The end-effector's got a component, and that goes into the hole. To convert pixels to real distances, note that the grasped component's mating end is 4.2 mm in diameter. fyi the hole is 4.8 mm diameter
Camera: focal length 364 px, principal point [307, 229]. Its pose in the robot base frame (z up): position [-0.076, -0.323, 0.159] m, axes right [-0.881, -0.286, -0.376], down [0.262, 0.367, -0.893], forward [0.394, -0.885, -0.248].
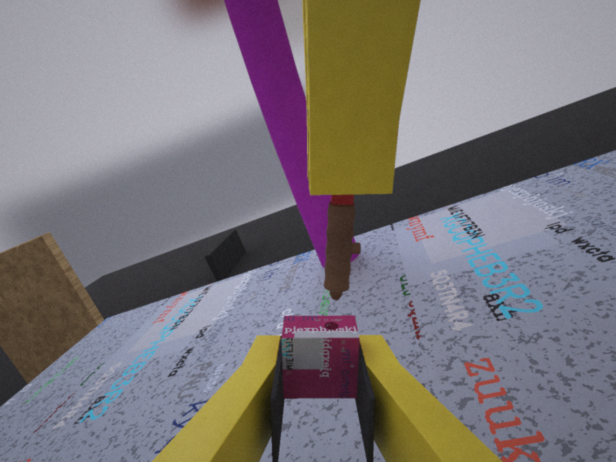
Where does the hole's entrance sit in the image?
[331, 325]
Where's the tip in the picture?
[335, 298]
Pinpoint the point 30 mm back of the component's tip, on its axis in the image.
[341, 211]
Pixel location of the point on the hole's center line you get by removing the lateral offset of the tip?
[332, 298]
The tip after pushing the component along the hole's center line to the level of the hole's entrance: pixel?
[335, 325]
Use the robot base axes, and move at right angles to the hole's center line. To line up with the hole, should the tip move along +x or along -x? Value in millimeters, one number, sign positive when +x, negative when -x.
1
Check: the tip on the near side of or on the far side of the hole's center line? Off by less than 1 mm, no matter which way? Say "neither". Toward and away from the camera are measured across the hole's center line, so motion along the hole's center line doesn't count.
neither
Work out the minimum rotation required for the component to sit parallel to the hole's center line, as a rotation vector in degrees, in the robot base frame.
[0, 2, 0]
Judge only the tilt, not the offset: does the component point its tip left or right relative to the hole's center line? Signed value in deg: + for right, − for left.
-2.2
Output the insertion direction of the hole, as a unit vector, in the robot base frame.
[0.37, 0.04, -0.93]
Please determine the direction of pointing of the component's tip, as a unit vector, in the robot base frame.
[0.41, 0.04, -0.91]
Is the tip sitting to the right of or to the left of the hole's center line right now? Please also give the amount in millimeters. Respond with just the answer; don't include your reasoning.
Right, 1 mm
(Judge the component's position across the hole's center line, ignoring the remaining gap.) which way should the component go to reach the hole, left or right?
left
